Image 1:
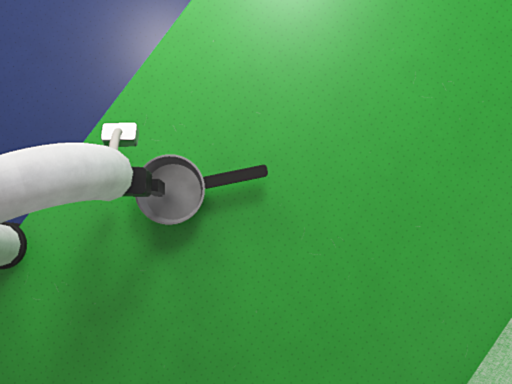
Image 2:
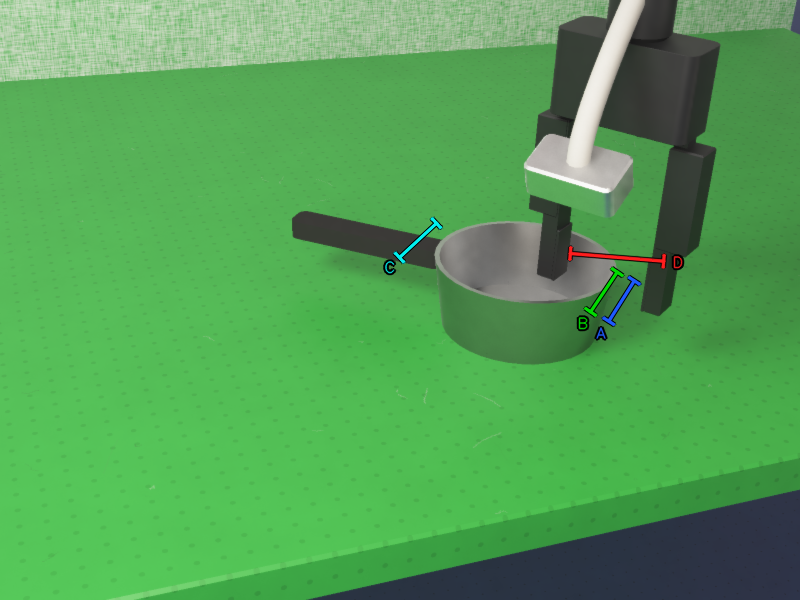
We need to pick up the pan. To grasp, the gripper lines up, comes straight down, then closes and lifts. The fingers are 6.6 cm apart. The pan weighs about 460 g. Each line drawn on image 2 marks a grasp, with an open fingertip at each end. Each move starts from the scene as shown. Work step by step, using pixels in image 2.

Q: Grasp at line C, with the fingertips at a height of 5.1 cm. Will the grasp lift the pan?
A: Open fingertips: (399, 257) and (436, 223)
Way in: clear.
Between the pads: nothing. They close 0.2 cm short of it.
Answer: No

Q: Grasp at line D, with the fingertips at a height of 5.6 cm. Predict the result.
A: Open fingertips: (570, 253) and (663, 261)
Way in: clear.
Between the pads: nothing. They close 0.3 cm short of it.
Answer: The fingers miss it, and close on air.
